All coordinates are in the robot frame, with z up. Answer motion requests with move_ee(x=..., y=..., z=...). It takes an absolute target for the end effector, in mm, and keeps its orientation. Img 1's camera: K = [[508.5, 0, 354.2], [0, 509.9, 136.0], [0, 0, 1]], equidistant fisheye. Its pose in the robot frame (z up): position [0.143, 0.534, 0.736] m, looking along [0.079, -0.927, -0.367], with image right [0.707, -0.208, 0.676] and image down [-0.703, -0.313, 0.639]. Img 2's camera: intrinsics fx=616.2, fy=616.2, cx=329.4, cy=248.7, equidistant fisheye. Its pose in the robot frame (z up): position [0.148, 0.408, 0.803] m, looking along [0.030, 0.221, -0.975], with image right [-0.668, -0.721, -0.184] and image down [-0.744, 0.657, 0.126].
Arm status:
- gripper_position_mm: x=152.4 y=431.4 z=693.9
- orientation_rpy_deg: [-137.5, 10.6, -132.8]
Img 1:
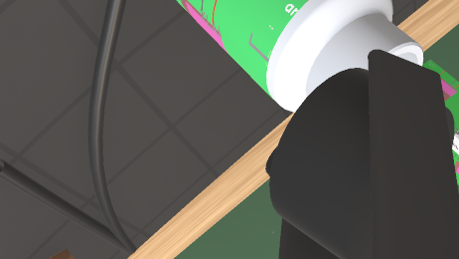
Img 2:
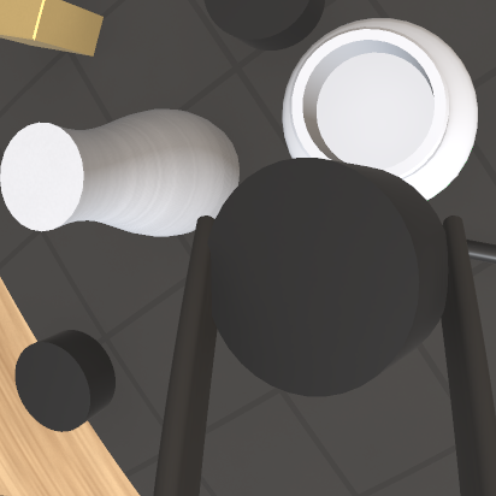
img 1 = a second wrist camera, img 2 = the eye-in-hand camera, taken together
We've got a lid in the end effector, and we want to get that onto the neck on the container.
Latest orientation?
[-137.5, 10.6, -132.8]
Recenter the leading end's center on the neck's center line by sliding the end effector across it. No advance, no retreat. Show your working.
Now at x=152.4 y=431.4 z=693.9
Move by x=21.5 y=-21.8 z=0.0
x: 152.4 + 21.5 = 173.9
y: 431.4 - 21.8 = 409.6
z: 693.9 + 0.0 = 693.9
Answer: move_ee(x=173.9, y=409.6, z=693.9)
